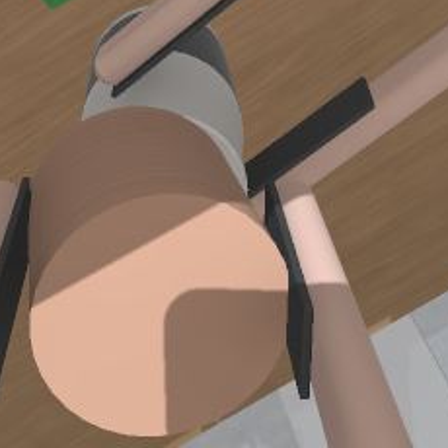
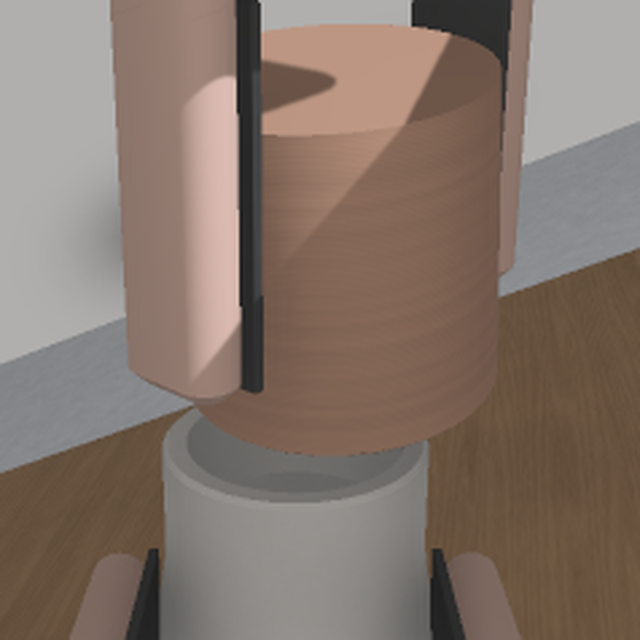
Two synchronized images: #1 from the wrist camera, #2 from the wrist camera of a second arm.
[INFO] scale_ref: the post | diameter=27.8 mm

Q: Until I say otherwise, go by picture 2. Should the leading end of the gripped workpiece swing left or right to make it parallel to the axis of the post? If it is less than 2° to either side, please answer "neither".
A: left
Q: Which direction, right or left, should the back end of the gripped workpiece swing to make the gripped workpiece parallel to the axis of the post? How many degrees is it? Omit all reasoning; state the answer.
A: right, 4°
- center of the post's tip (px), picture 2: (295, 438)
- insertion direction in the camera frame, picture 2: [-0.01, 0.93, 0.36]
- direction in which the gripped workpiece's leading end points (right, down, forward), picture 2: [0.06, 0.88, 0.48]
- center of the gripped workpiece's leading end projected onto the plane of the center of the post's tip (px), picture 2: (340, 427)
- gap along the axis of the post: 0.007 m
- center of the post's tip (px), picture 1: (163, 194)
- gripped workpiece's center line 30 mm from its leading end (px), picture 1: (162, 310)
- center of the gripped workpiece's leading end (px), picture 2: (341, 367)
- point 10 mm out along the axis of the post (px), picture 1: (164, 225)
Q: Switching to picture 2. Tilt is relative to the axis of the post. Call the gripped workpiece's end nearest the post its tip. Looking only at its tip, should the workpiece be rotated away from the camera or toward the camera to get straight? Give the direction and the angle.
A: Toward the camera, 7°
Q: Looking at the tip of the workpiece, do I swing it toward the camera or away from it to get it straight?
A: Toward
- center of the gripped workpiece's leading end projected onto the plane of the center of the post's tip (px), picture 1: (133, 183)
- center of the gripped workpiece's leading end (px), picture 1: (132, 204)
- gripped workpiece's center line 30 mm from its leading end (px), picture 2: (325, 90)
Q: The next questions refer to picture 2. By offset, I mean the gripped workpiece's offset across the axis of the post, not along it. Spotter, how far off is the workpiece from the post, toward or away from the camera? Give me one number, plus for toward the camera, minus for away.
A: -2 mm
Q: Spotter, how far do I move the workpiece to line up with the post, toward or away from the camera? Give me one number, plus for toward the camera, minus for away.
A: +2 mm
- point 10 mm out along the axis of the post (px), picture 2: (295, 349)
